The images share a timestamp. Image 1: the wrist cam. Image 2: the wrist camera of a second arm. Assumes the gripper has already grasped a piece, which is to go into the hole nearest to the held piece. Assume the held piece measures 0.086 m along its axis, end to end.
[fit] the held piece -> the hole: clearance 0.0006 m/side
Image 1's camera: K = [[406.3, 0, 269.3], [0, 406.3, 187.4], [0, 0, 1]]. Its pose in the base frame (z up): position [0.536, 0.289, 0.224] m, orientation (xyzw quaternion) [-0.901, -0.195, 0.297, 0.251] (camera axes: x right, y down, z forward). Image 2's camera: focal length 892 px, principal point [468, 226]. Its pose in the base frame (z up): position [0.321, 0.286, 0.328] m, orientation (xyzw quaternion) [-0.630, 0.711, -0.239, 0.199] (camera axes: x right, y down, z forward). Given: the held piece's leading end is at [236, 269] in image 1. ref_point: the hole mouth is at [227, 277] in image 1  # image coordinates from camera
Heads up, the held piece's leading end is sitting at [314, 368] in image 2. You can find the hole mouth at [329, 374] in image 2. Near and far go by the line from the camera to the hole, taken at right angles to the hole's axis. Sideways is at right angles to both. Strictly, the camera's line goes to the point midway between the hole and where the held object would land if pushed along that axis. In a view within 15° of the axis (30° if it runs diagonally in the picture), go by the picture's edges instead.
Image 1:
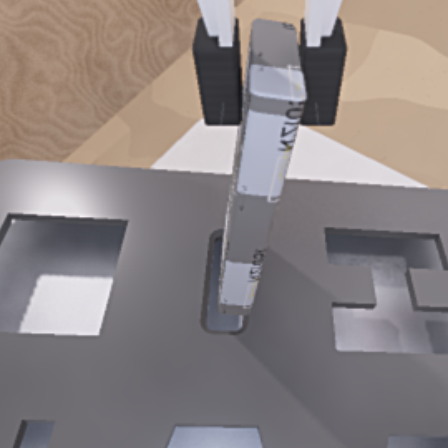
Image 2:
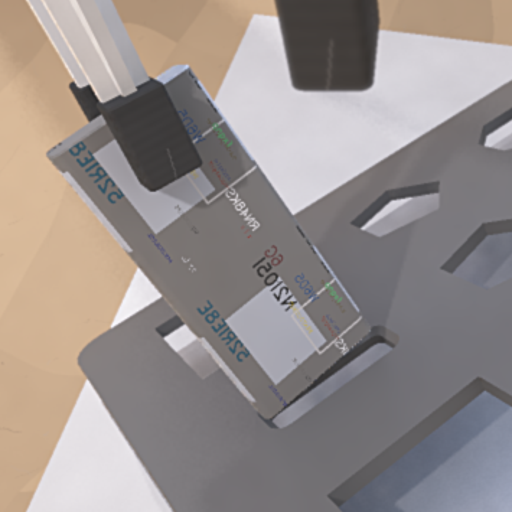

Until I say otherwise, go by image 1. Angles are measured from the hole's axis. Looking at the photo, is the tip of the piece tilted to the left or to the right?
To the left.
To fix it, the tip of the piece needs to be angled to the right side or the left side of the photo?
It needs to be angled to the right side.
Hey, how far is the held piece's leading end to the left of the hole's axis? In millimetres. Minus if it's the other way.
-3.0
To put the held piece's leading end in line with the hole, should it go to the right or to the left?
Left
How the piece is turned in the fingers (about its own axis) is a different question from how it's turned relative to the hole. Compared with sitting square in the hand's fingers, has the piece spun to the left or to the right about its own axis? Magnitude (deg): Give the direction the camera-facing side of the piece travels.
1° right
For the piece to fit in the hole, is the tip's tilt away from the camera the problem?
No
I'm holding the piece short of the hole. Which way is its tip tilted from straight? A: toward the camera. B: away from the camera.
A
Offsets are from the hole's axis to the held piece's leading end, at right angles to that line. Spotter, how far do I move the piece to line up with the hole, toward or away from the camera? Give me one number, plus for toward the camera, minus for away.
+2.2 mm
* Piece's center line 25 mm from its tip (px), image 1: [244, 226]
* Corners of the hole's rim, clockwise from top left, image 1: [214, 232], [246, 234], [242, 329], [205, 327]
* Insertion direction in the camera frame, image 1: [-0.11, 0.63, 0.77]
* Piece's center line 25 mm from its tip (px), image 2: [263, 301]
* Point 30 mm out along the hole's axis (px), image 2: [282, 286]
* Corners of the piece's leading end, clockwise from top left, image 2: [255, 407], [355, 320], [372, 330], [269, 420]
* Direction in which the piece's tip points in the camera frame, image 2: [0.45, 0.77, 0.45]
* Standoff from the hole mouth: 2.5 mm
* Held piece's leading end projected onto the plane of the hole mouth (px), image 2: [318, 375]
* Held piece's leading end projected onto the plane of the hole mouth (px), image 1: [236, 272]
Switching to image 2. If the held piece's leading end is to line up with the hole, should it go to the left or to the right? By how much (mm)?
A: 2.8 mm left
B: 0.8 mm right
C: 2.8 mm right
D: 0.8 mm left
C
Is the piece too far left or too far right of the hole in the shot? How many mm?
Left, 2.8 mm
